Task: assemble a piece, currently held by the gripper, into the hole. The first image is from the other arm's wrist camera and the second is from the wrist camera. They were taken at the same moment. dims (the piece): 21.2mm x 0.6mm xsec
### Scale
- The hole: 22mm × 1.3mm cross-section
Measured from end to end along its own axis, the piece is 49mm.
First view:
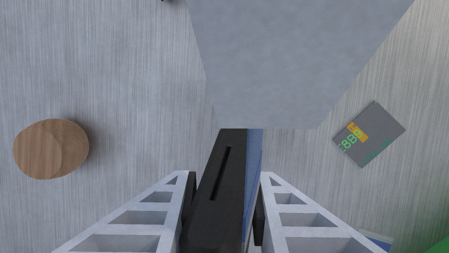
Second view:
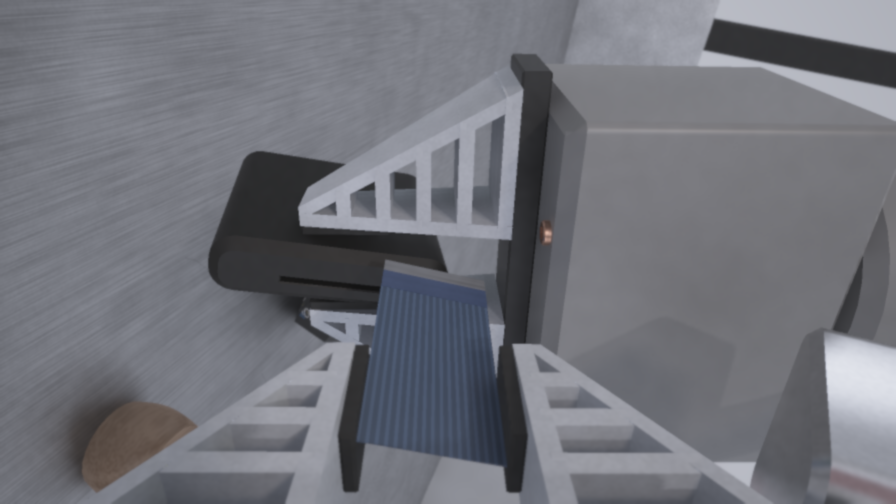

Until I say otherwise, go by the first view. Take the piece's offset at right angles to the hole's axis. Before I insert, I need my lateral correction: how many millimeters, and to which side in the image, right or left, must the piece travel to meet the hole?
8 mm, left
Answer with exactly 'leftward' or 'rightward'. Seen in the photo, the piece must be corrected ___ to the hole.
leftward
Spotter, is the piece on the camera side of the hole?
Yes
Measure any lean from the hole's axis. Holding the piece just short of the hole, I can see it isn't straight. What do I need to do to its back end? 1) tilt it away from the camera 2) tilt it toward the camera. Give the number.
2
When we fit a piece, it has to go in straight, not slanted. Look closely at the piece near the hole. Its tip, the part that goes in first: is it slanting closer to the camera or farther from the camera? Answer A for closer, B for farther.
A
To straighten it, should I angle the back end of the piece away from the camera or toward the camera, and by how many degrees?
Toward the camera, 8.5 degrees
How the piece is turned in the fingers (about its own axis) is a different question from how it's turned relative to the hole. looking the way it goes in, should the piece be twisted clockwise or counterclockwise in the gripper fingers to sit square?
counterclockwise
